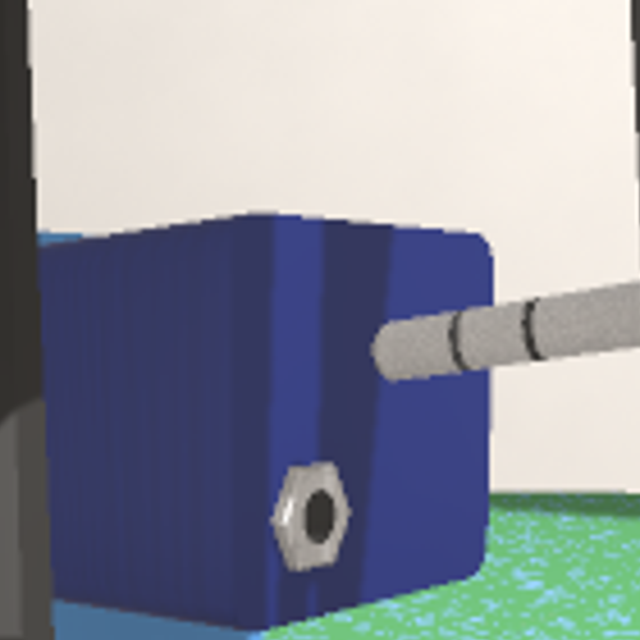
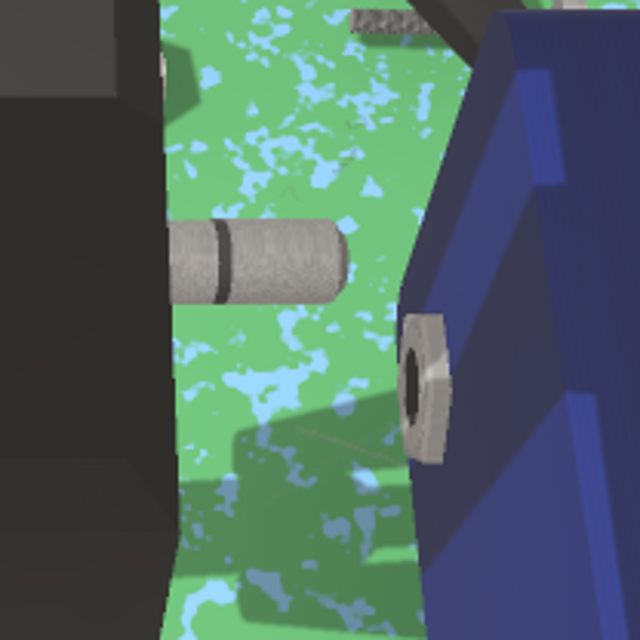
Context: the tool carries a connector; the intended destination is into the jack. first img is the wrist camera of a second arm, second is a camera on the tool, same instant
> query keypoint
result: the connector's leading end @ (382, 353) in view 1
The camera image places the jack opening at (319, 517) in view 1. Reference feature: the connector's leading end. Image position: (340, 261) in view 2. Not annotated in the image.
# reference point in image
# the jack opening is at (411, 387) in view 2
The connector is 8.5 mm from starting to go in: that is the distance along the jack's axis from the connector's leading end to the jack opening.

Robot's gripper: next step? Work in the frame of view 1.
Tilt the connector's back end 6° down in the image and 4° closer to the camera, pivoting on its leading end. Move the connector 18.9 mm down in the image and 2.0 mm farther from the camera. Then guide it straight in.
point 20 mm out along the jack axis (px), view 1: (482, 528)
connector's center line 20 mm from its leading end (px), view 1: (571, 324)
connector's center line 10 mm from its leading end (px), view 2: (209, 262)
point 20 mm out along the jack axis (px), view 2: (170, 387)
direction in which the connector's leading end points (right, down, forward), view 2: [0.99, -0.01, 0.12]
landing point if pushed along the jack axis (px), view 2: (454, 261)
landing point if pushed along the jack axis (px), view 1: (316, 356)
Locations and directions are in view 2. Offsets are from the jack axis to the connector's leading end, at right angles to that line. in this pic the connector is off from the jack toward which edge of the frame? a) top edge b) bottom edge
a
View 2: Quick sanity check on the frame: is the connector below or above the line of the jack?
Above
